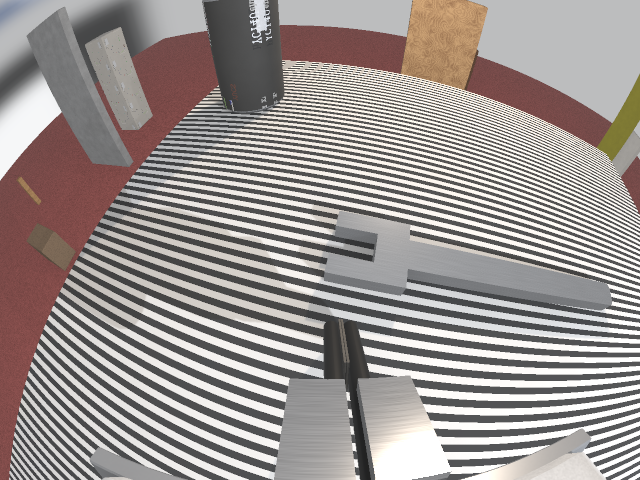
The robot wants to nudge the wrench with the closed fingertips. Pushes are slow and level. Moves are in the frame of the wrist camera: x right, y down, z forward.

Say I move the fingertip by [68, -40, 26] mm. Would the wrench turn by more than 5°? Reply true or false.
true

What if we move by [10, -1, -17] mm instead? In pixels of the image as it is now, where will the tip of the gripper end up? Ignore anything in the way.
[366, 341]
